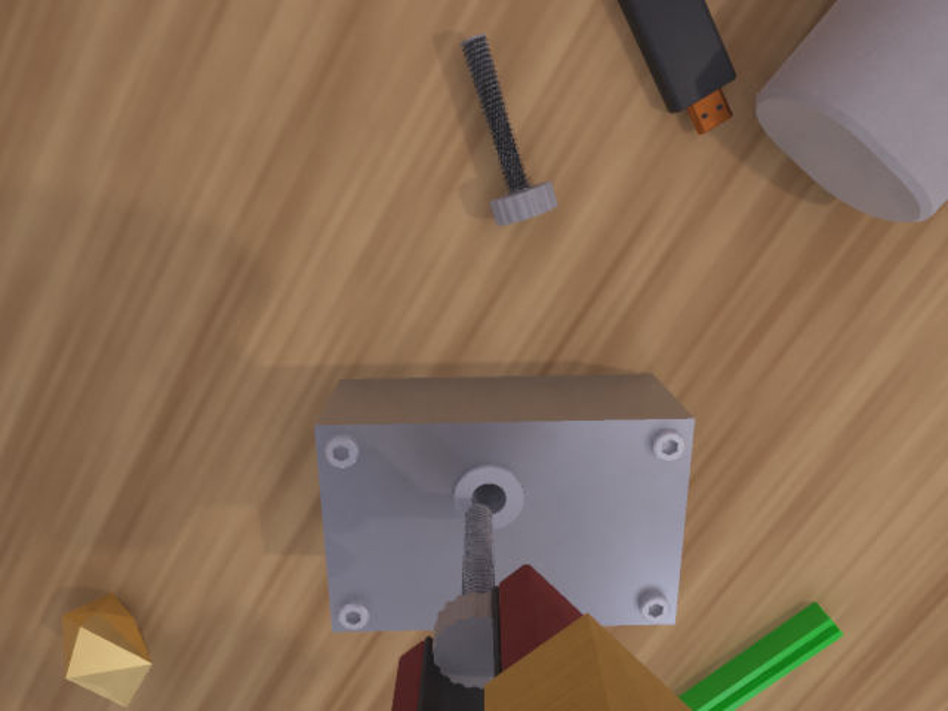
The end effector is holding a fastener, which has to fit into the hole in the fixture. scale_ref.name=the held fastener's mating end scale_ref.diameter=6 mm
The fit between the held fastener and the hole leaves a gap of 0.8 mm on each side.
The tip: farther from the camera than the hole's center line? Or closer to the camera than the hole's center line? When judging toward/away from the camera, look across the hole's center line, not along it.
farther
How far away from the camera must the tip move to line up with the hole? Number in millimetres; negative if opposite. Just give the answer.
-2.5
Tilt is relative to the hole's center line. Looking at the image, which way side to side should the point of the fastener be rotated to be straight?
Left
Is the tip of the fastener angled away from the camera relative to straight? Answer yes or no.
no
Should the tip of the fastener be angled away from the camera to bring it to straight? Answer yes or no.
yes
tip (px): [478, 515]
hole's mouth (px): [488, 499]
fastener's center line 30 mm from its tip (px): [478, 616]
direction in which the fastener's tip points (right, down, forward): [0.01, -0.33, 0.94]
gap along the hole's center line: 2.0 mm
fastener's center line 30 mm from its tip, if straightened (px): [484, 609]
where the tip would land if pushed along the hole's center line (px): [478, 510]
